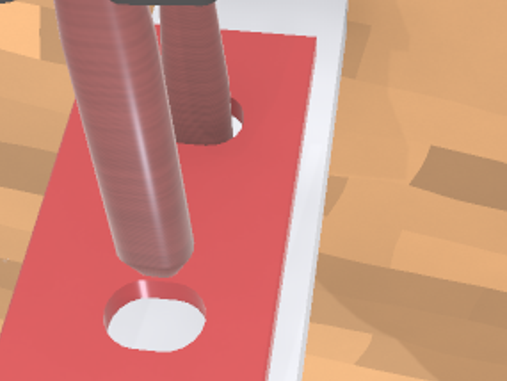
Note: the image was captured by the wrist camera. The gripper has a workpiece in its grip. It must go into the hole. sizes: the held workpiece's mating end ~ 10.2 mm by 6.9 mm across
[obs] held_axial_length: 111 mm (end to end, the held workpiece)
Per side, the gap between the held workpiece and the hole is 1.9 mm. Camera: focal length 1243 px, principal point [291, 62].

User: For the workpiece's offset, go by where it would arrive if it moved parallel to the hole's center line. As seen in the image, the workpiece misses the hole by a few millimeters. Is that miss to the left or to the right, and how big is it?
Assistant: To the right, 2 mm
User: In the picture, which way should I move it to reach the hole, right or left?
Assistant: left
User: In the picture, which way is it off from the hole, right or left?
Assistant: right
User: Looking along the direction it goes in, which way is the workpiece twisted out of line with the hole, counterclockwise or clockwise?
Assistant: It's twisted 3° clockwise out of line.
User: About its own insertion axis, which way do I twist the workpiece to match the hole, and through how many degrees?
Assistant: Counterclockwise, through 3 degrees.
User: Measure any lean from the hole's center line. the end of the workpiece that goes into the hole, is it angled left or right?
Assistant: right
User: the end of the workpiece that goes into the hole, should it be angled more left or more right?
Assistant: left
